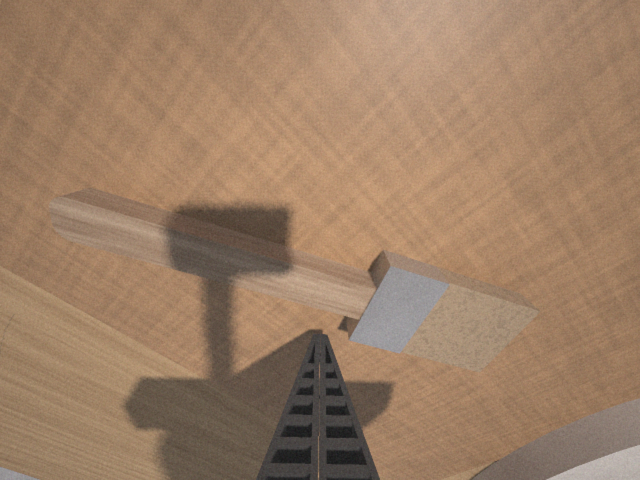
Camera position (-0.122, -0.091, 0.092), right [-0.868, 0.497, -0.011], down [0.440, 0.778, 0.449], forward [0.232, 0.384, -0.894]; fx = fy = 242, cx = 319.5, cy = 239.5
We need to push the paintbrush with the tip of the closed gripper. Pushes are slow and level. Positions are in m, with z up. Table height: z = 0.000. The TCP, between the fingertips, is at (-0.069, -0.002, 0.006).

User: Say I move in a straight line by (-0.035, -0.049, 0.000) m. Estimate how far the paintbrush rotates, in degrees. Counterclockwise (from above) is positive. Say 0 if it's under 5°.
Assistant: -22

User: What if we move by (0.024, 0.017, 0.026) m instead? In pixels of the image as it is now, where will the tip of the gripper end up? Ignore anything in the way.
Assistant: (292, 434)
